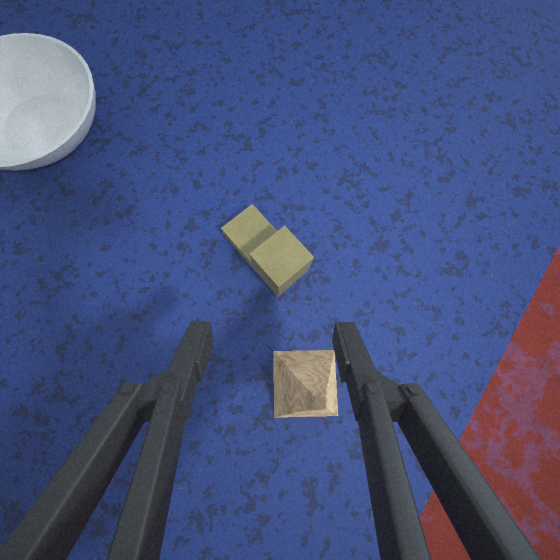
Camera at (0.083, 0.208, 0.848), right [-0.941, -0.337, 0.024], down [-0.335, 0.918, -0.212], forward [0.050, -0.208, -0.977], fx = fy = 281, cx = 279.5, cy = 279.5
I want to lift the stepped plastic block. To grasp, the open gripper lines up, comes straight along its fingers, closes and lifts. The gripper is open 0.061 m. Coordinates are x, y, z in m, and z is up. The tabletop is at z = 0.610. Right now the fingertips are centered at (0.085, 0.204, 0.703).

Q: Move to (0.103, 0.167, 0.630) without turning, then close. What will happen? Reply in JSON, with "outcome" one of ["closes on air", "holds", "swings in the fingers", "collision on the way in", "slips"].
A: {"outcome": "slips"}

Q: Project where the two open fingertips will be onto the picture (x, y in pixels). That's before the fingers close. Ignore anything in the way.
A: (229, 281) and (306, 282)
